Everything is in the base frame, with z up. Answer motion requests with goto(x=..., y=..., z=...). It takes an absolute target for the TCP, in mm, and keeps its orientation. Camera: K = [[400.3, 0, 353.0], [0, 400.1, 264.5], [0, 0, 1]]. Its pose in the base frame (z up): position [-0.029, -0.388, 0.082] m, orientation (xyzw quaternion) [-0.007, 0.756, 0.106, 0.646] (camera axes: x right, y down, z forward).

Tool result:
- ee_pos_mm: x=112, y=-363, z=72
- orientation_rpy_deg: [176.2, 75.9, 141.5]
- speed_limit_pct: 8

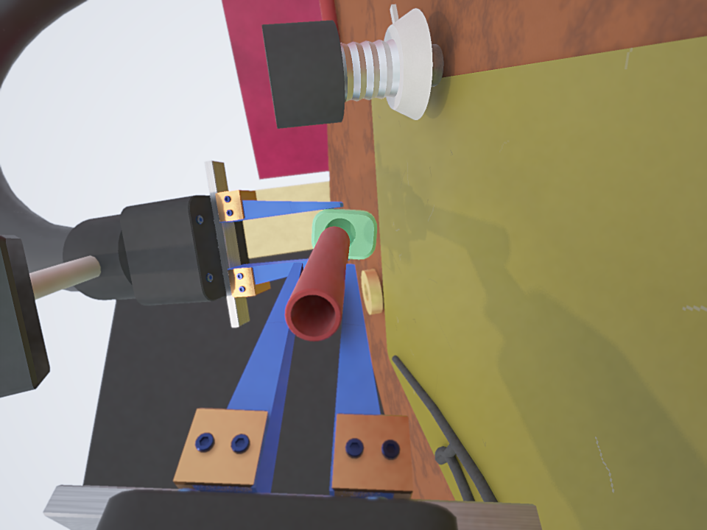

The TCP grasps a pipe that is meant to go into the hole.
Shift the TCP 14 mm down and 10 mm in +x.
goto(x=122, y=-363, z=58)
